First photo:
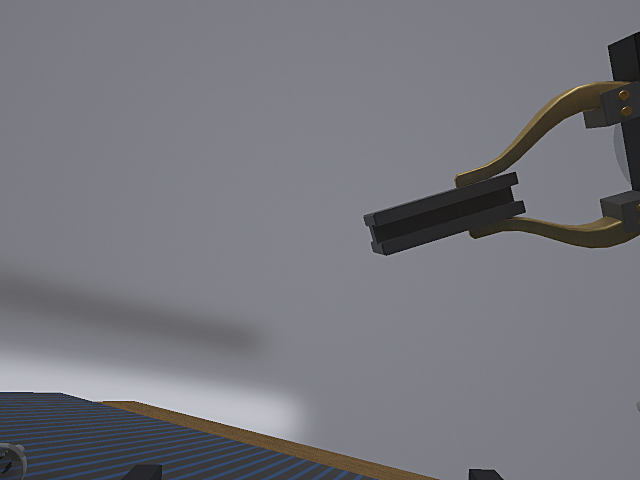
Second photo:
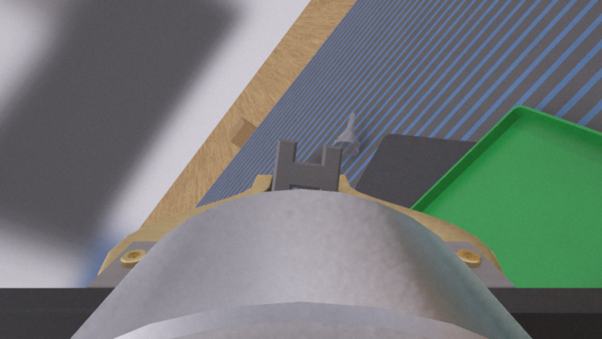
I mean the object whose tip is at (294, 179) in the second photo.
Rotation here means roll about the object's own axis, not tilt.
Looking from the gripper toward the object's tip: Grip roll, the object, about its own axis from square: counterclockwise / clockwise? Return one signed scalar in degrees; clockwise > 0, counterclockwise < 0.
+6.8
